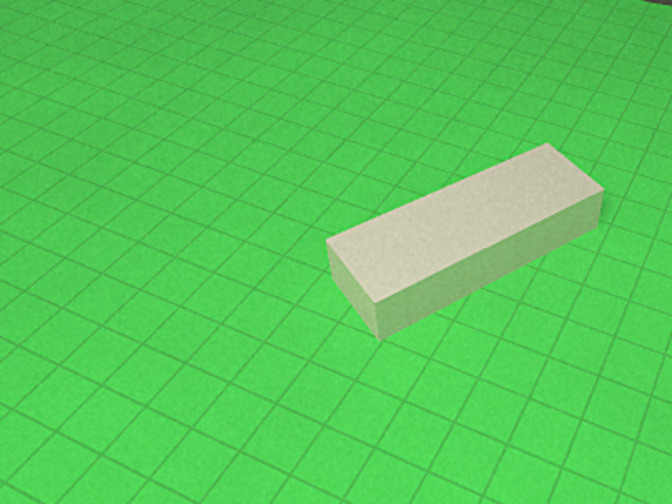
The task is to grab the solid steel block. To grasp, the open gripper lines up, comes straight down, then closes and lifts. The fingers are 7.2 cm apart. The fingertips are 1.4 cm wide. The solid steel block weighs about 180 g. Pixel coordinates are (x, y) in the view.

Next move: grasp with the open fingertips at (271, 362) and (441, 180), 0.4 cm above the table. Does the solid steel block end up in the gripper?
No
